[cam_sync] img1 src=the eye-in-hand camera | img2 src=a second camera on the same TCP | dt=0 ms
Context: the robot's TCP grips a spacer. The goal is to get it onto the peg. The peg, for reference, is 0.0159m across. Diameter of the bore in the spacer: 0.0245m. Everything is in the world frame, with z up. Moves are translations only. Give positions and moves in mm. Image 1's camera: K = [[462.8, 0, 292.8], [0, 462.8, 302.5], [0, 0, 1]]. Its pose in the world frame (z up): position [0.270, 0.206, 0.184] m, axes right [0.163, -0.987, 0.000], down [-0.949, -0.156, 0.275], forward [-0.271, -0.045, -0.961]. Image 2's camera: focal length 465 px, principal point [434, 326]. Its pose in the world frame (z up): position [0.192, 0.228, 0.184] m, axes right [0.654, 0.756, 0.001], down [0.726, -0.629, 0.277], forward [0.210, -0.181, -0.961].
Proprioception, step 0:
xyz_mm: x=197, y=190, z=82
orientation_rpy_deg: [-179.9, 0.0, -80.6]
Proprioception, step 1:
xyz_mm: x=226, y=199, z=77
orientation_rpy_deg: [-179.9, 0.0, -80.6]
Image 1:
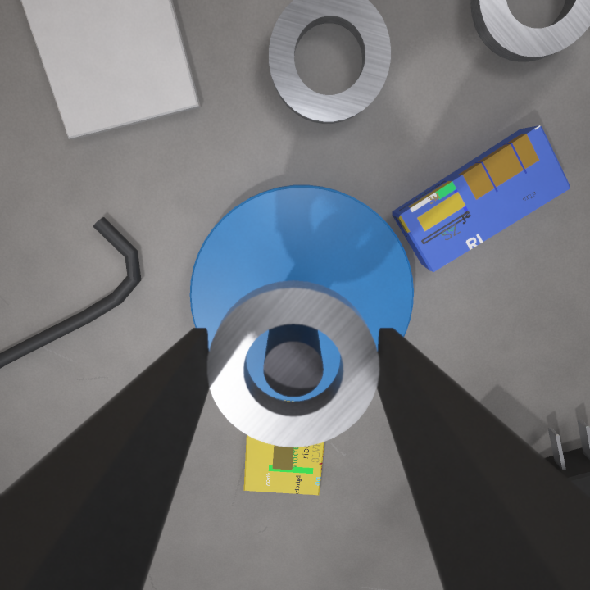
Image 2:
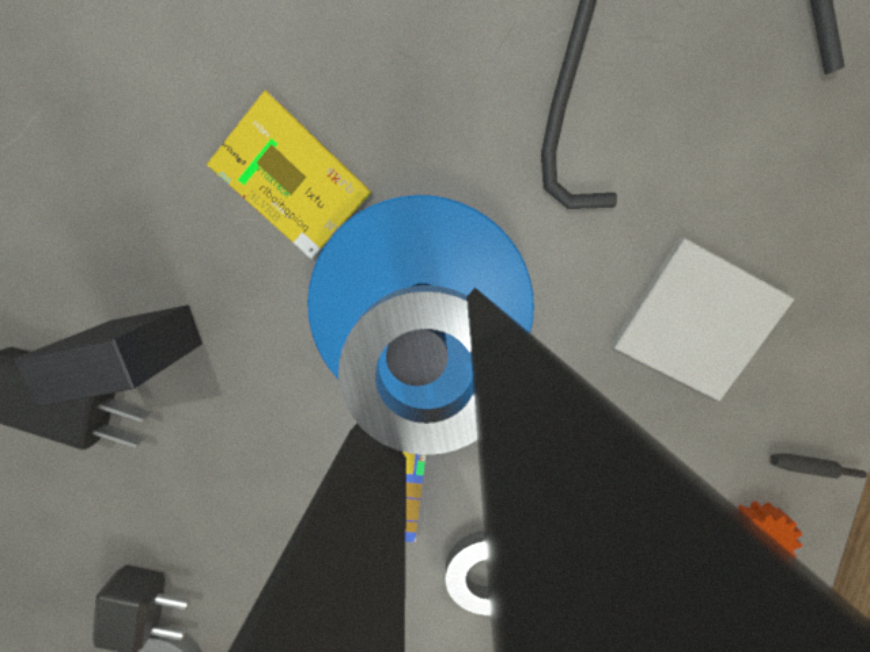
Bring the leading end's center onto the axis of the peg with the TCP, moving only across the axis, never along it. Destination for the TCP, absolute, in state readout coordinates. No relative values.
x=223, y=198, z=77
